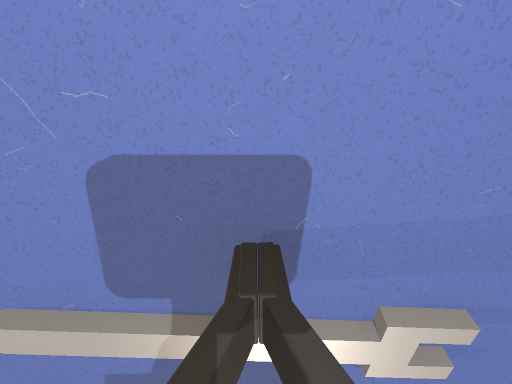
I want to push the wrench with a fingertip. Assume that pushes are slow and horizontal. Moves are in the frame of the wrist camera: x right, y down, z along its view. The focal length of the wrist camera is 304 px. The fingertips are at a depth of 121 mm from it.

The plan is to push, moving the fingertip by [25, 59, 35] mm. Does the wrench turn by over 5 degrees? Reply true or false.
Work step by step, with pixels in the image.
The push goes from [257, 267] to [305, 364].
In the image, it goes mostly down.
The center of mass is at [253, 339].
The push's line passes right of the center of mass.
Pushing down, right of the center of mass, turns it clockwise.
Answer: true
